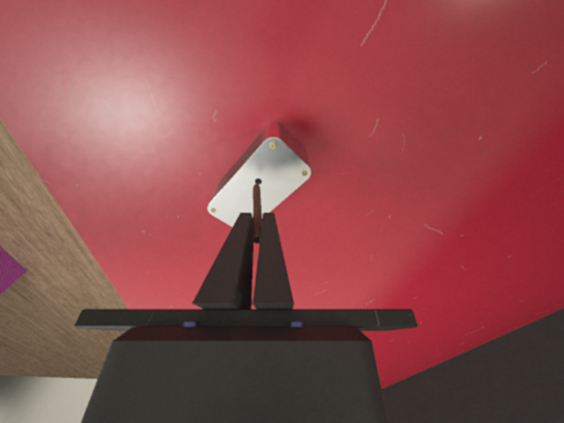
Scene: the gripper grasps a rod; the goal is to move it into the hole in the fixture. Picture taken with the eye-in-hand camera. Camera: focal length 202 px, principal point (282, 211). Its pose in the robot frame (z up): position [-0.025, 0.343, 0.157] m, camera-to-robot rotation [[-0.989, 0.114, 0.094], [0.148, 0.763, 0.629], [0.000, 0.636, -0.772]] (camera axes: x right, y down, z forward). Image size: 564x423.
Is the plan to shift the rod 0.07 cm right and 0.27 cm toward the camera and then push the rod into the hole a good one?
No. That move goes the wrong way. Swing the rod's rear end 6° left, pivoting on its tip. Move the rod 0.07 cm right and 0.27 cm away from the camera. Then guide it straight in.

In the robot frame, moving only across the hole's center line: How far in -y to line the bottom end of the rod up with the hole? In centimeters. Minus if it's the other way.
-0.28

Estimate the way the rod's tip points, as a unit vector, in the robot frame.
[0.11, -0.02, -0.99]

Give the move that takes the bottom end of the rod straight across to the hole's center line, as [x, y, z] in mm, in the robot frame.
[0.3, 2.8, 0.0]

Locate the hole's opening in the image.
(258, 181)

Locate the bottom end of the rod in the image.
(256, 185)

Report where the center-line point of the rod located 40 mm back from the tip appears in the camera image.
(257, 227)

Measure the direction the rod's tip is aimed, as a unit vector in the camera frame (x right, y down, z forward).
[-0.11, -0.63, 0.77]

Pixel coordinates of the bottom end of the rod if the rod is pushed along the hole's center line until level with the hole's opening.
(257, 178)

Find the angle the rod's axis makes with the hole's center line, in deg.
6°
